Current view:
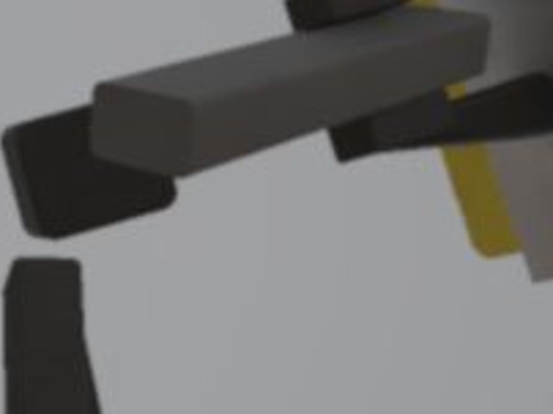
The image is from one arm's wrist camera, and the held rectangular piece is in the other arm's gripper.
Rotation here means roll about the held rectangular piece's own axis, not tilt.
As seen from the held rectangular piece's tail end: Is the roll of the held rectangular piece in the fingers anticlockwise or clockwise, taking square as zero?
anticlockwise
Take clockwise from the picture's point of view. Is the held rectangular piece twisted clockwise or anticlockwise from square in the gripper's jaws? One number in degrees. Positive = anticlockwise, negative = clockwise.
-27
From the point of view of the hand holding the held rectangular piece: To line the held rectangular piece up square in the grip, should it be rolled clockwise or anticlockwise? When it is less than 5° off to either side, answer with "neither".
clockwise
